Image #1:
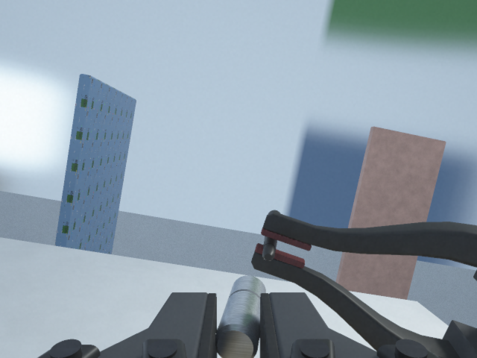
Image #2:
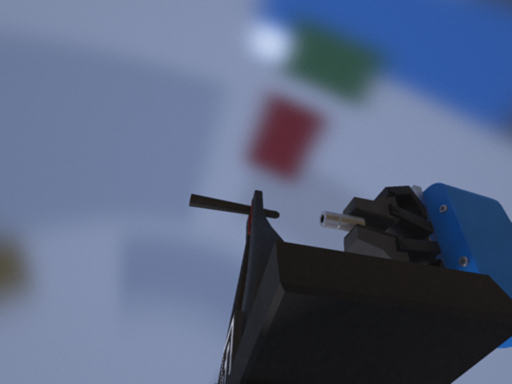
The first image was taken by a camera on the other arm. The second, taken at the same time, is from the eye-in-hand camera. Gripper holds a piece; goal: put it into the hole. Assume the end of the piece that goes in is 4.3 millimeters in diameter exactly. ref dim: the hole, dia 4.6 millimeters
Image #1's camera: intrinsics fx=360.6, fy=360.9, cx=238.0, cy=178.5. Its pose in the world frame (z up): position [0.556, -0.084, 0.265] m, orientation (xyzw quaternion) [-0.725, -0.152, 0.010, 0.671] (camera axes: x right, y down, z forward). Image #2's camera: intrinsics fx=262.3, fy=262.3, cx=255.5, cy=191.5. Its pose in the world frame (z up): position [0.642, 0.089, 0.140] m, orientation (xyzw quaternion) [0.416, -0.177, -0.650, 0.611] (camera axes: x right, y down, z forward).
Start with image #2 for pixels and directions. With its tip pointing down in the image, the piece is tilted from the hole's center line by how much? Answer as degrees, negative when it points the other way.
0.2

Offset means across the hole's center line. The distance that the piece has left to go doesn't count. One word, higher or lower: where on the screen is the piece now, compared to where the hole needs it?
lower

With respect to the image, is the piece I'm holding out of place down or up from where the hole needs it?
down

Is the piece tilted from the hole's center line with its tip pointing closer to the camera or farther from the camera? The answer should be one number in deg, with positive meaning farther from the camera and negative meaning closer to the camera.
-0.3

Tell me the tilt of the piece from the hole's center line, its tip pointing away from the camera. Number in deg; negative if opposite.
-0.3

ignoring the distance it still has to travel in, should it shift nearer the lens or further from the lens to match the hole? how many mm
further from the lens, 2.6 mm

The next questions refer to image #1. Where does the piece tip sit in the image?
(268, 257)

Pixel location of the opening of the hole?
(249, 290)

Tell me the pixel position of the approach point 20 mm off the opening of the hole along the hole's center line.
(256, 261)

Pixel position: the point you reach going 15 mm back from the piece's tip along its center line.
(270, 241)

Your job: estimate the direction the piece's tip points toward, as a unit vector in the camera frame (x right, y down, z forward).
[-0.14, 0.18, -0.97]

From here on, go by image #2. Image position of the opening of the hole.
(322, 218)

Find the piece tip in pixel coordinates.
(279, 215)

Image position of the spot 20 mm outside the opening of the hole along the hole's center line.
(288, 212)

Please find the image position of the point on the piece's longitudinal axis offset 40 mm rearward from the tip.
(204, 202)

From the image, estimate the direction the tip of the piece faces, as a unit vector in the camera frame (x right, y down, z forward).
[0.98, 0.18, 0.12]

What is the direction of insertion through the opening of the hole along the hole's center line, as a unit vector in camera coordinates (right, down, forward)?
[0.98, 0.18, 0.13]

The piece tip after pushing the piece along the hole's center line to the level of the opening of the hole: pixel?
(323, 223)

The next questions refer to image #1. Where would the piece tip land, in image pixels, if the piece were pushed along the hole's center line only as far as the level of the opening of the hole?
(261, 294)

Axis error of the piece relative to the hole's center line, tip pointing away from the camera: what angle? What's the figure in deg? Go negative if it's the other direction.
0.0
